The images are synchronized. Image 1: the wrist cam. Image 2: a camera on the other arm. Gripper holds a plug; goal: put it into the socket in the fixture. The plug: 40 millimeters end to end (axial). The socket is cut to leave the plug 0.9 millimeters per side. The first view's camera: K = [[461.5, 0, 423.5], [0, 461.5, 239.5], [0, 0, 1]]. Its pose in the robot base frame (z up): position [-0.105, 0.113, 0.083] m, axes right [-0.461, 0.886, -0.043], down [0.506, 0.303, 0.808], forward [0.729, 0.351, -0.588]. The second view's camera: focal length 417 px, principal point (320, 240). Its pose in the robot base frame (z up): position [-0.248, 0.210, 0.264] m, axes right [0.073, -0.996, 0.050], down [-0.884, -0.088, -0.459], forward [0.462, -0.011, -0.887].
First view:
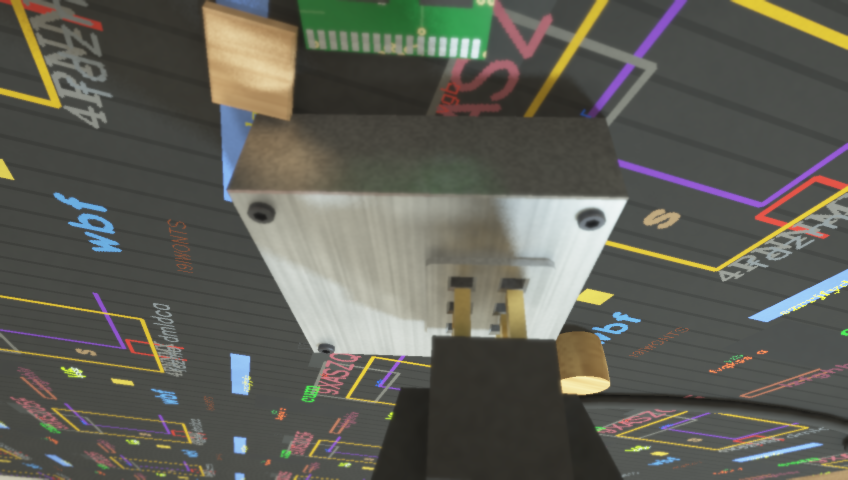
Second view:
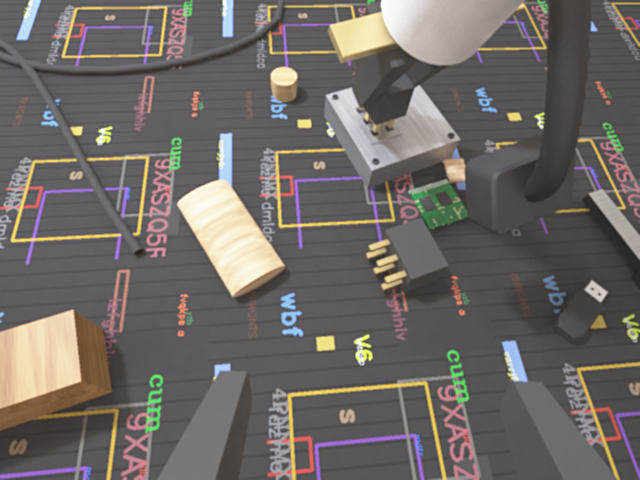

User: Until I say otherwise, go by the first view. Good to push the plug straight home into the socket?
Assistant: Yes. It's lined up and straight, so guide it straight in.
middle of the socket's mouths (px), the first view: (483, 308)
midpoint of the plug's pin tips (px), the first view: (483, 316)
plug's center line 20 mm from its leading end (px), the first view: (486, 396)
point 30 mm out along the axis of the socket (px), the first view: (487, 432)
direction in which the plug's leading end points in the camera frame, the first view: [0.05, -0.81, 0.59]
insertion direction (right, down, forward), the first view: [0.04, -0.81, 0.59]
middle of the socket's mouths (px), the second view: (374, 118)
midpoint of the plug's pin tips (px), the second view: (375, 116)
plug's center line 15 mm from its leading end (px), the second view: (378, 101)
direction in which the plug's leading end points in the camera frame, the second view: [-0.05, 0.46, 0.89]
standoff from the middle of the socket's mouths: 0.22 cm
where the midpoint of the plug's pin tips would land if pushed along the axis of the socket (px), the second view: (374, 118)
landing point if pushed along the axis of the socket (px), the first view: (483, 308)
